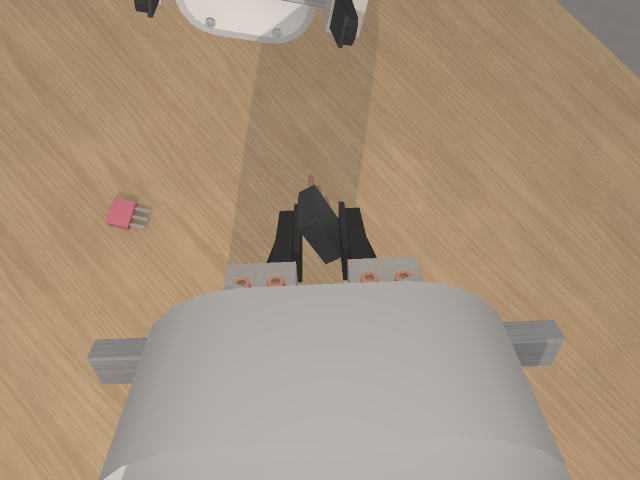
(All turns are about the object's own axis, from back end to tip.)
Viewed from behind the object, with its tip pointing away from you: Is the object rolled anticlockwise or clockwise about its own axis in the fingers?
Anticlockwise

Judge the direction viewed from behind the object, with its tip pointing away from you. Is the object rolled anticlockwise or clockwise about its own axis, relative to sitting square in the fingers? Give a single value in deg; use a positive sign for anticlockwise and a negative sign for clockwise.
28.4

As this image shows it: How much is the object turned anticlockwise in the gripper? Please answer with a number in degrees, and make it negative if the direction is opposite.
28.4

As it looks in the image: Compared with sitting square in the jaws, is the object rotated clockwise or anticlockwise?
Anticlockwise
